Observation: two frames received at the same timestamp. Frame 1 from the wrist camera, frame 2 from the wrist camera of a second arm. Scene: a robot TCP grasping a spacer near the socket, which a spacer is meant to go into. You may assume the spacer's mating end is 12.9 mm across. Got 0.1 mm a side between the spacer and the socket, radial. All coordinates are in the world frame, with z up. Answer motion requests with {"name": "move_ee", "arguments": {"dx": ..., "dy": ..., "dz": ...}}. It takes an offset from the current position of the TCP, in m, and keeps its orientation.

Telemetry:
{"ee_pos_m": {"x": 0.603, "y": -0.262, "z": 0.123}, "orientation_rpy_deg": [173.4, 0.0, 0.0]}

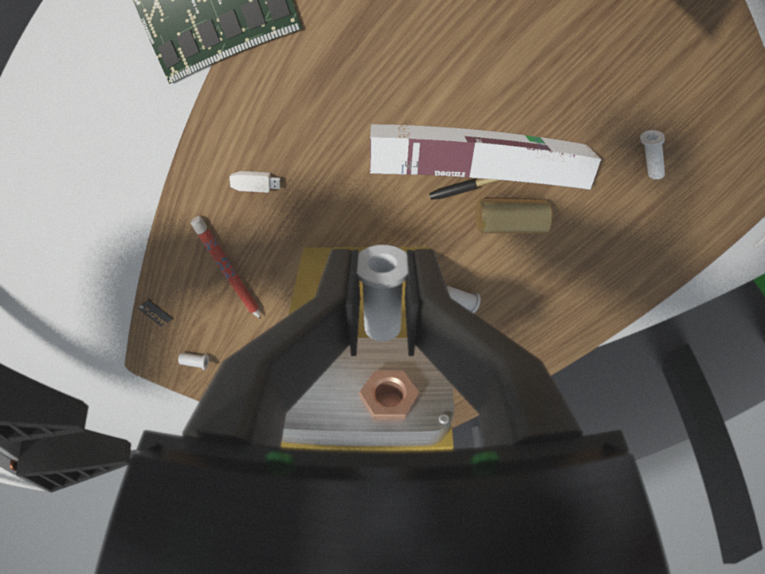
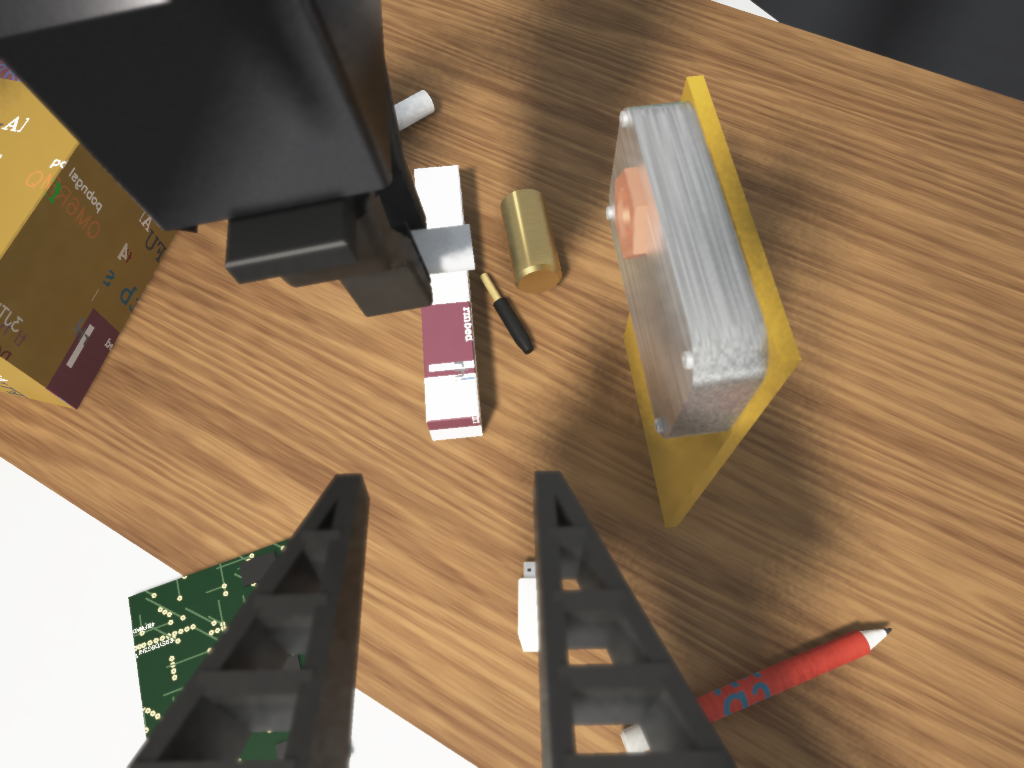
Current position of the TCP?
{"x": 0.603, "y": -0.262, "z": 0.123}
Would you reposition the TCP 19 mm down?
{"name": "move_ee", "arguments": {"dx": 0.000, "dy": 0.000, "dz": -0.019}}
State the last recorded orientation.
[173.4, 0.0, 0.0]
